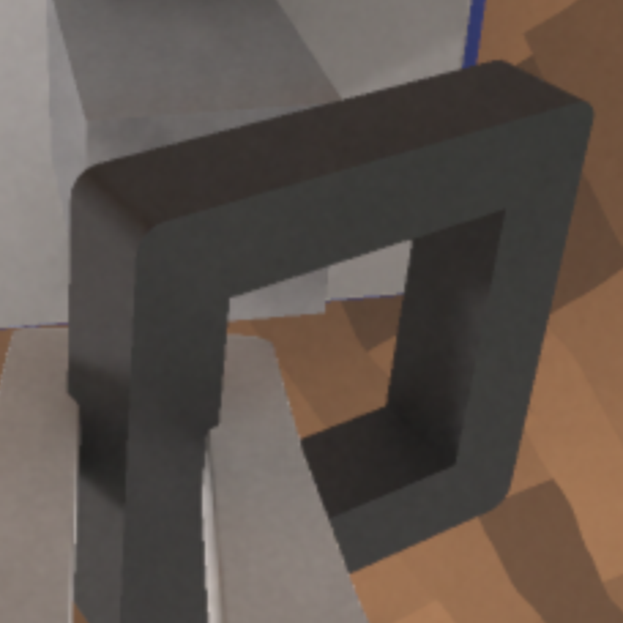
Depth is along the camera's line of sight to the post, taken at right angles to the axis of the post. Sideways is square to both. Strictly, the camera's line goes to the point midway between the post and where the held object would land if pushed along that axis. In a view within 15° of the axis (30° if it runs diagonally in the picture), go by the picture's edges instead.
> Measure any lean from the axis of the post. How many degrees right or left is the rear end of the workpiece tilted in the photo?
21° right.

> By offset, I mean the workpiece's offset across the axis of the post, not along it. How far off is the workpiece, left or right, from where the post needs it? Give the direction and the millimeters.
2.2 mm right

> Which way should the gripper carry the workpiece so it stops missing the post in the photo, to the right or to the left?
It should carry it to the left.

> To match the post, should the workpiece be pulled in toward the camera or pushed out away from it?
Pushed out

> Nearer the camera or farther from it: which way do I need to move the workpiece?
Farther from it.

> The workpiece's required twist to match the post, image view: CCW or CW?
CCW

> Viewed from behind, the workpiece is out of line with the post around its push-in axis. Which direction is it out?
Clockwise

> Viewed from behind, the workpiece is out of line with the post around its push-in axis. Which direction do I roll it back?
Counterclockwise
